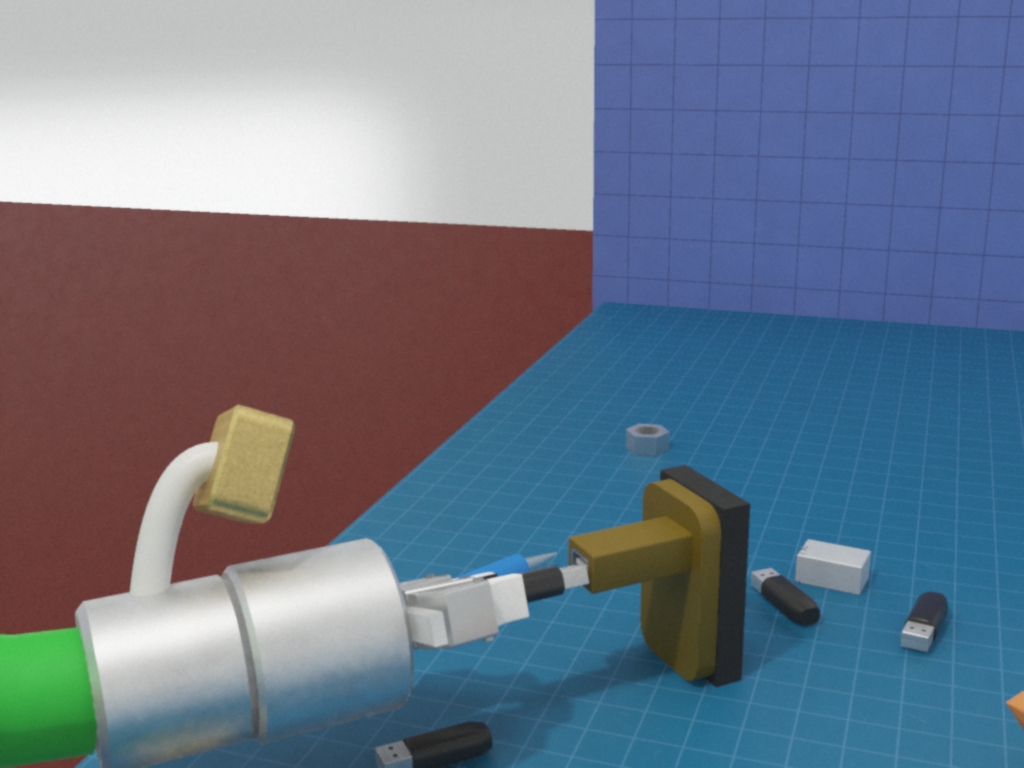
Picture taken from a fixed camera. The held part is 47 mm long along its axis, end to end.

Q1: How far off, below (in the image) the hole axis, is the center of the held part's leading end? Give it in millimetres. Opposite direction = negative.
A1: +3.8
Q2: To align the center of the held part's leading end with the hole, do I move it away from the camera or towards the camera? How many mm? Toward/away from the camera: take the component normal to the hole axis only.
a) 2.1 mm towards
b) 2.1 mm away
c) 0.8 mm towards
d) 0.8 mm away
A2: b
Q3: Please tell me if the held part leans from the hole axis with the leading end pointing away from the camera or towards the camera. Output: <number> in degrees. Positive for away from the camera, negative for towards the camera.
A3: +1
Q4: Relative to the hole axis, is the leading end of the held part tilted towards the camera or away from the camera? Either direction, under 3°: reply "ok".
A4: ok
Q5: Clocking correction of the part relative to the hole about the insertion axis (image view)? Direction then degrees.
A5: CW 23 deg
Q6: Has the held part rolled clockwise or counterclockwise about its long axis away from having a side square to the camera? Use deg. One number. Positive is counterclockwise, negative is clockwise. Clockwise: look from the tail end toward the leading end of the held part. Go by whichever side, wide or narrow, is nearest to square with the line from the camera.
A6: -7
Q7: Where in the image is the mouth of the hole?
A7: (580, 565)
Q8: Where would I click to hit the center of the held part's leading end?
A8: (581, 574)
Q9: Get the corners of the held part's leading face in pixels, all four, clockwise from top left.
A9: (573, 565), (586, 565), (589, 583), (576, 583)
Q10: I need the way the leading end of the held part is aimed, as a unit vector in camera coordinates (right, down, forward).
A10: [0.90, -0.15, 0.41]
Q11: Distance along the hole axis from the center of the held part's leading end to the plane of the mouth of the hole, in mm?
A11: 1.3 mm
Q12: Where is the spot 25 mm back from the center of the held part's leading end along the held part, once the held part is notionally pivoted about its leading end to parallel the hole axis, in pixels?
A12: (528, 586)
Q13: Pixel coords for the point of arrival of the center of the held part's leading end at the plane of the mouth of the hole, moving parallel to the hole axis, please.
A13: (584, 573)
